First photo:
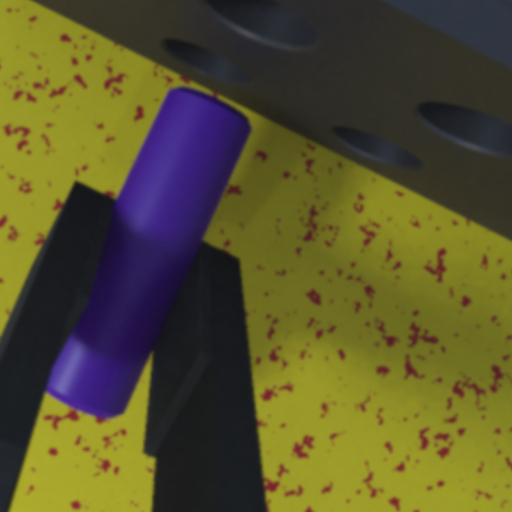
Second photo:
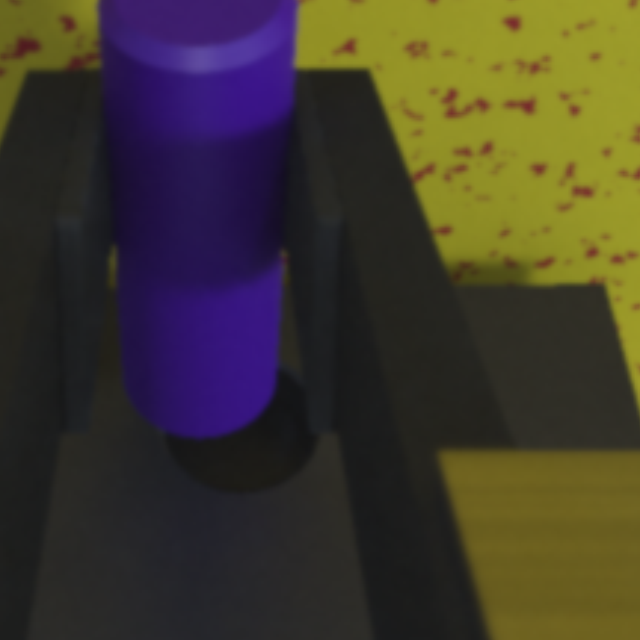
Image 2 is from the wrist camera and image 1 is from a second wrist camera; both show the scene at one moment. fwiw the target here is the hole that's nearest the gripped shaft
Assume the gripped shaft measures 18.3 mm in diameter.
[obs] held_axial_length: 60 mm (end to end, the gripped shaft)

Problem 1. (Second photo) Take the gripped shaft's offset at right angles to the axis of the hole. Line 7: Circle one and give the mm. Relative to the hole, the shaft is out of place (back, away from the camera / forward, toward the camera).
Back, away from the camera, 1 mm

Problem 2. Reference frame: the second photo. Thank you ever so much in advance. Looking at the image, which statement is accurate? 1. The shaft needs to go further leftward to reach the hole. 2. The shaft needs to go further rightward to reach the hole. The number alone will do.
2
